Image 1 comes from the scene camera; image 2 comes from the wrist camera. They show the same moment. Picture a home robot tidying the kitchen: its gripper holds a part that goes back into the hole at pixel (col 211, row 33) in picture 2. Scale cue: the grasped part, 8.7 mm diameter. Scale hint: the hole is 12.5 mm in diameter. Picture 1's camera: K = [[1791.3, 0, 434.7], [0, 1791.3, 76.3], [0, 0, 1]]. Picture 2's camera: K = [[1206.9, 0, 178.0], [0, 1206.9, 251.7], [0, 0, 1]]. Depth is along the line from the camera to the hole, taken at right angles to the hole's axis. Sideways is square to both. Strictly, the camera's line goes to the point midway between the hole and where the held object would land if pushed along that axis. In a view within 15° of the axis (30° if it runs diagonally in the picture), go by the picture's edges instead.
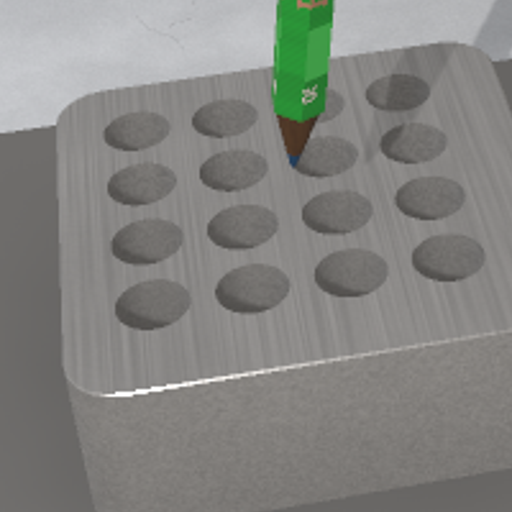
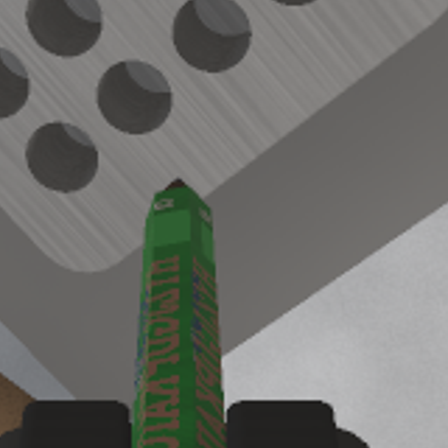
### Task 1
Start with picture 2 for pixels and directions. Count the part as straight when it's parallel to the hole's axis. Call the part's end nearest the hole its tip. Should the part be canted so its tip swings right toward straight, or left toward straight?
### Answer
Right

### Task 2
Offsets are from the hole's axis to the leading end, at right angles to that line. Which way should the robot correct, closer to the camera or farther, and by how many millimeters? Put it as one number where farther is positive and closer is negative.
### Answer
-11 mm

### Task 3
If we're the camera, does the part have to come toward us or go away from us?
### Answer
toward us

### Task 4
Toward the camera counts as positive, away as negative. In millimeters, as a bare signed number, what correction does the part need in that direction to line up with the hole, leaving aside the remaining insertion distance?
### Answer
11

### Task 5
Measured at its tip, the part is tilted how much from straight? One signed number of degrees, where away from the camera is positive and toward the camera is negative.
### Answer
+5°

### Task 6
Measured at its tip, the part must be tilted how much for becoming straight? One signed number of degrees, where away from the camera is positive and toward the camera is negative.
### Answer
-5°

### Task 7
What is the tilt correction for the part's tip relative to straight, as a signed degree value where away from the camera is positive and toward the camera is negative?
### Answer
-5°
